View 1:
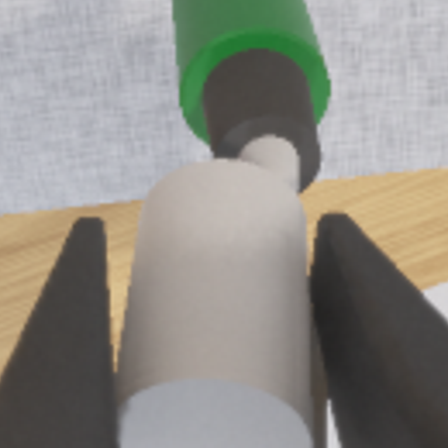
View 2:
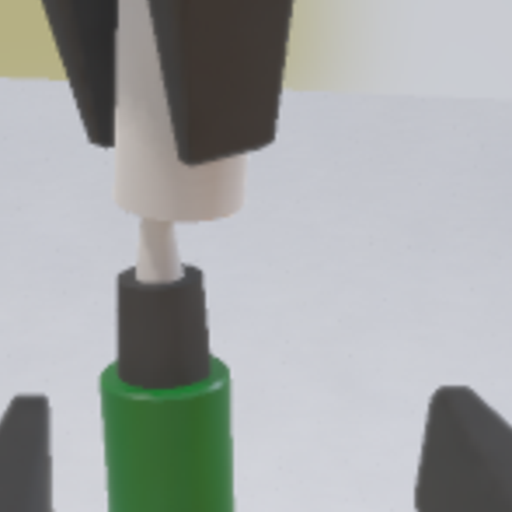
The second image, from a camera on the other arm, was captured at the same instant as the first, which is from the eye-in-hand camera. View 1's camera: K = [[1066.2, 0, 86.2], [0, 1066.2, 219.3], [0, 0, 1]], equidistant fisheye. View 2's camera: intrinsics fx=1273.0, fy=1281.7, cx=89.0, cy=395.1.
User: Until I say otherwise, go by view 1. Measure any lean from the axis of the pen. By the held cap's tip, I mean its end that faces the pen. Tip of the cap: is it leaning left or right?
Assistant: Right.

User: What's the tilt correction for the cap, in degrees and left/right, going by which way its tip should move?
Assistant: 6° left

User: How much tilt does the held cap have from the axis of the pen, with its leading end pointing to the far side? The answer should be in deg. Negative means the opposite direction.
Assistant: -1
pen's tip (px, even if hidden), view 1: (277, 212)
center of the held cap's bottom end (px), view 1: (223, 225)
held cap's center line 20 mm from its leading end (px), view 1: (214, 355)
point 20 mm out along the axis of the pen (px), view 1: (298, 333)
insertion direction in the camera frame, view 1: [0.03, -0.61, 0.80]
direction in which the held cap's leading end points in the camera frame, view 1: [0.14, -0.63, 0.76]
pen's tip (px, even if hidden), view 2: (156, 208)
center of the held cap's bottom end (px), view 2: (179, 201)
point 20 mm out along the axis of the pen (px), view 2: (149, 70)
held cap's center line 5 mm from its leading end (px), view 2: (180, 167)
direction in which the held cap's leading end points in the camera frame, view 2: [-0.01, 0.89, 0.45]
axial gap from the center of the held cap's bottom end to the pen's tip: 2 mm
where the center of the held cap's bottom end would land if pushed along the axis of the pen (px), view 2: (179, 216)
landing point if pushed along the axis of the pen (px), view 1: (221, 213)
